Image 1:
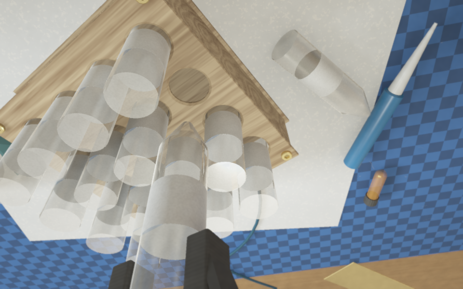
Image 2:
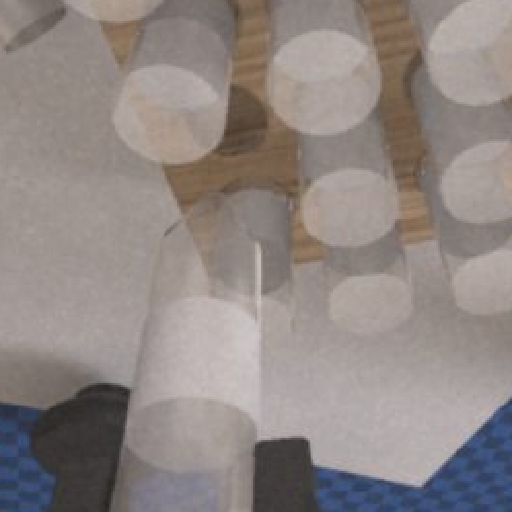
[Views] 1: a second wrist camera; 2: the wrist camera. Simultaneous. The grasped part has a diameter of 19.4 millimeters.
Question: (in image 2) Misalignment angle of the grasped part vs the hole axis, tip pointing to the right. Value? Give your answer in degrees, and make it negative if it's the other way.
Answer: -1
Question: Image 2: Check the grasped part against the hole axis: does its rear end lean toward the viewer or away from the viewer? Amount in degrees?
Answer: 0 deg
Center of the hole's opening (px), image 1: [189, 87]
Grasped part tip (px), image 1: [187, 125]
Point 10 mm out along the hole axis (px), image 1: [187, 98]
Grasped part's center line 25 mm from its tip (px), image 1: [182, 167]
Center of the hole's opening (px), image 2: [227, 124]
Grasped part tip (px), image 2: [214, 199]
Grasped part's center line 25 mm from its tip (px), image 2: [207, 283]
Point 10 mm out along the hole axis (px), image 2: [224, 146]
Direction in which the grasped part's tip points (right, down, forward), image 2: [-0.06, -0.65, 0.76]
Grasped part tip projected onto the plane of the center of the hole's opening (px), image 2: [223, 121]
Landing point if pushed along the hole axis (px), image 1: [191, 87]
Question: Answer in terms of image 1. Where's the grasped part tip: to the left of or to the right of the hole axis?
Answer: Right
